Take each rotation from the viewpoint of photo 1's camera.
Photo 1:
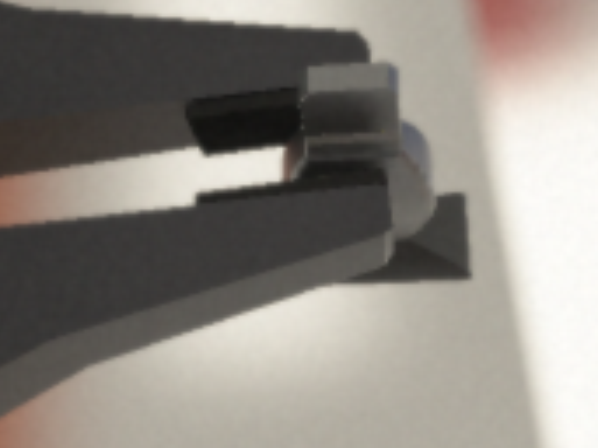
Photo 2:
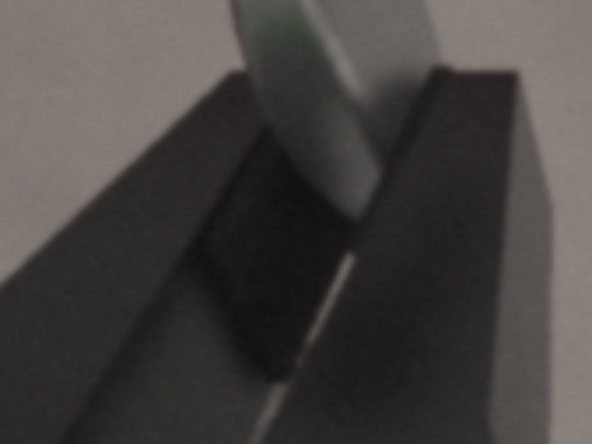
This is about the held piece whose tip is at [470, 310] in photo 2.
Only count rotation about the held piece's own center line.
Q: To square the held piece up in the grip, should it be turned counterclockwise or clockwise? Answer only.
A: Counterclockwise
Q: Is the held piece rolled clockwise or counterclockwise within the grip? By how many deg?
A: 5° clockwise
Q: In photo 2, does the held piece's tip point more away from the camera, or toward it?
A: Away
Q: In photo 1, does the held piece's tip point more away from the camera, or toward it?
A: Toward
